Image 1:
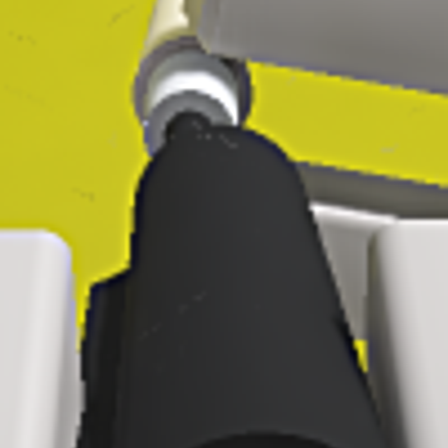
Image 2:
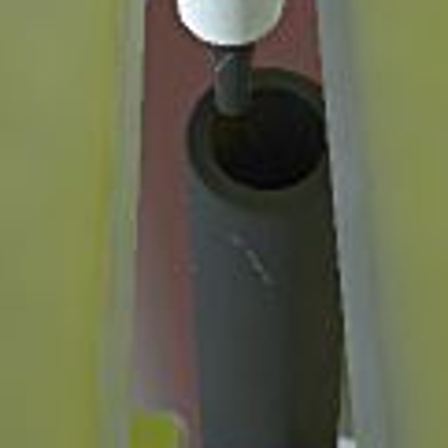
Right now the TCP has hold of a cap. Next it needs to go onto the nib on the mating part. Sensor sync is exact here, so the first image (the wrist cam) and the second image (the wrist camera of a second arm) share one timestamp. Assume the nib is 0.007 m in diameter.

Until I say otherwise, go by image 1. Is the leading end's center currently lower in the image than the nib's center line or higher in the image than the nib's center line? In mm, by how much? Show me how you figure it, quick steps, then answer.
Leading end at (220, 208), nib at (187, 167)
Gap along the axis ≈ 0.2 mm
Pushed straight on, it lands at (220, 207)
Its miss has a component of 40.0 px down in the image
Scale that way ≈ 15.67 px/mm
Offset = 40.0 / 15.67 = 2.6 mm
Answer: 2.6 mm lower

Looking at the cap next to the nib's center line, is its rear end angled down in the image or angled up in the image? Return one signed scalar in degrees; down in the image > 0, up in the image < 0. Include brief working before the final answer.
Leading end at (220, 208)
30 mm back along its center line: (237, 362)
If it were straight, that would be at (222, 358)
The difference has a component of 4.4 px down in the image
At about 20.91 px/mm, that's 4.4 / 20.91 = 0.2 mm
Its rear end leans asin(0.2 / 30) = 0° that way
Answer: 0

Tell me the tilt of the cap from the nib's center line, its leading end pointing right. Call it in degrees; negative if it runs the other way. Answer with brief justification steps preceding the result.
Leading end at (220, 208)
30 mm back along its center line: (237, 362)
If it were straight, that would be at (222, 358)
The difference has a component of 15.2 px right
At about 21.67 px/mm, that's 15.2 / 21.67 = 0.7 mm
Its rear end leans asin(0.7 / 30) = 1° that way, so its leading end points left
Answer: -1

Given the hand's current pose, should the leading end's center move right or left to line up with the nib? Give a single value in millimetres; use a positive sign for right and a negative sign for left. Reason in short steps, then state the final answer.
Leading end at (220, 208), nib at (187, 167)
Gap along the axis ≈ 0.2 mm
Pushed straight on, it lands at (220, 207)
Its miss has a component of 32.6 px right
Scale that way ≈ 16.02 px/mm
Offset = 32.6 / 16.02 = 2.0 mm
Answer: -2.0
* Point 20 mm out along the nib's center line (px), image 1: (182, 248)
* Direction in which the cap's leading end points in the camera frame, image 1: [0.01, -0.14, 0.99]
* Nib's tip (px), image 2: (233, 101)
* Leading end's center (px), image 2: (267, 137)
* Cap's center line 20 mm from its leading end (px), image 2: (268, 304)
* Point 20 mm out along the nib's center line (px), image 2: (237, 263)
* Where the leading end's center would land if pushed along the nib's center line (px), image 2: (267, 135)
